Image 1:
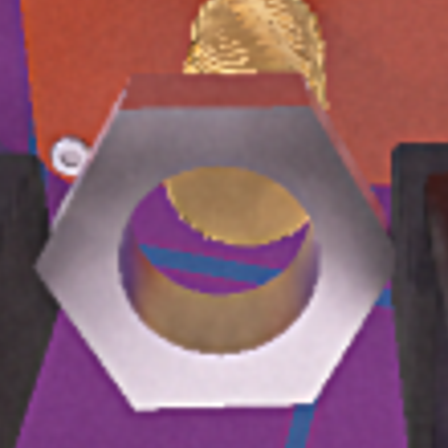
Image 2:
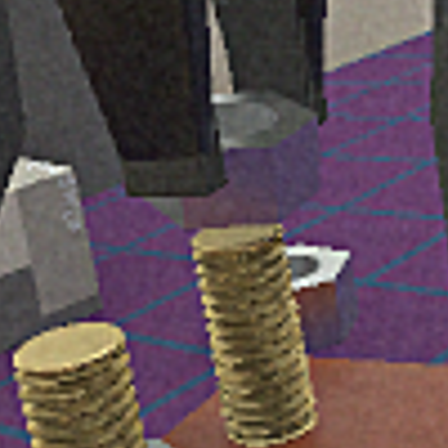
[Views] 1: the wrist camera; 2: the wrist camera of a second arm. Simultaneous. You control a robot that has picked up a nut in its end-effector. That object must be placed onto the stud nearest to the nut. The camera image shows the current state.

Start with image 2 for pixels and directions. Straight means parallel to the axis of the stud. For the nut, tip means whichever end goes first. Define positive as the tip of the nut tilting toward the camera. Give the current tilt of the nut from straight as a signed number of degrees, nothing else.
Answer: -9
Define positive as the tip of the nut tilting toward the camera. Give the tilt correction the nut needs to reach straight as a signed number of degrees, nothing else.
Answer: 9
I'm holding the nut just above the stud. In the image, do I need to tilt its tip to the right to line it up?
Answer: Yes
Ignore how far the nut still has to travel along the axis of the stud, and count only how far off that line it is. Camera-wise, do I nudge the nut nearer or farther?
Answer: nearer
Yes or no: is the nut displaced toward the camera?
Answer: No
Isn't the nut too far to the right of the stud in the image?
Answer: Yes
